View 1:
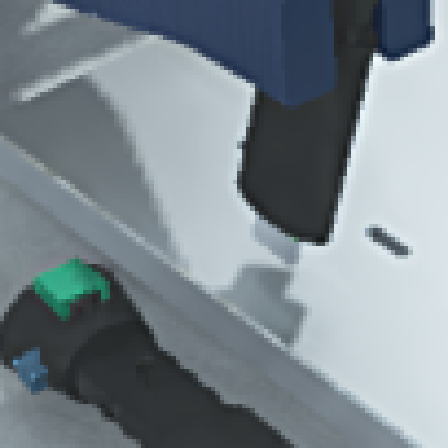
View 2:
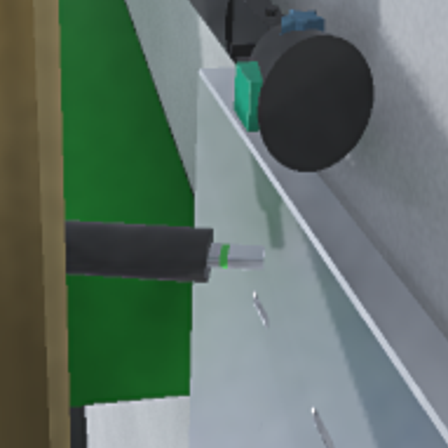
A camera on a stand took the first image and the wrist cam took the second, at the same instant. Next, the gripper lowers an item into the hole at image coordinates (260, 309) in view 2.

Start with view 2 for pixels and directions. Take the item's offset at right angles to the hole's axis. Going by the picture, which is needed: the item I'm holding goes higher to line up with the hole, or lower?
lower
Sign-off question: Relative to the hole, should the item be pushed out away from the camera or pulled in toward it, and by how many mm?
Out away from the camera, 10 mm
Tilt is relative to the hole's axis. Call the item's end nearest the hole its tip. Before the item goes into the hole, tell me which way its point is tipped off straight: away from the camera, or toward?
Toward
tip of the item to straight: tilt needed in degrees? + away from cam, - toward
+16.3°
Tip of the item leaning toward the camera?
Yes
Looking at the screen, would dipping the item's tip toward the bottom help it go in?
No
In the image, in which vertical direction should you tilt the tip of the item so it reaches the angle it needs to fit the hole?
Up
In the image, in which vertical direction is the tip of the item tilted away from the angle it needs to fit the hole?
Down
